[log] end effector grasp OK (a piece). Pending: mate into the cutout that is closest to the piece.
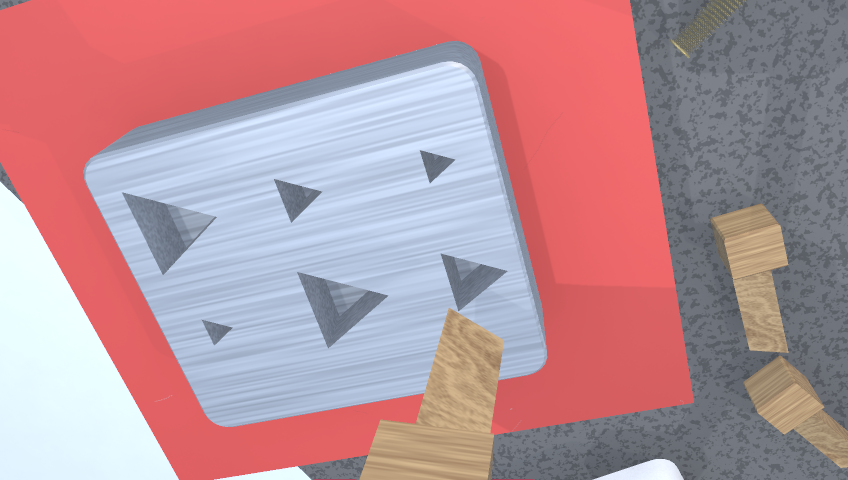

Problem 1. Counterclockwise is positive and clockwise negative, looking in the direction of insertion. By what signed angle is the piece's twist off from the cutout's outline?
-16.1°

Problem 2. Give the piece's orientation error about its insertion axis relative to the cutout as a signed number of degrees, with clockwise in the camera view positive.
16.1°

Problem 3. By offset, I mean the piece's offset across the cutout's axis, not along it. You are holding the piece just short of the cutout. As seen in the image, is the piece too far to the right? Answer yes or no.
Yes

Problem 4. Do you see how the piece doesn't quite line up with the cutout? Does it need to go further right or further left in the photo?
It needs to go further left.

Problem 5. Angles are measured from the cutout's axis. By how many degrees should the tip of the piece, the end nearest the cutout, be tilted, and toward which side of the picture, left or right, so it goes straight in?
5.5° to the left

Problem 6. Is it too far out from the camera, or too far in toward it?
Too far out from the camera, 4.9 mm.

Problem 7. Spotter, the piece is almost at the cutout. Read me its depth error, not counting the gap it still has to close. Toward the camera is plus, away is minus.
-4.9 mm
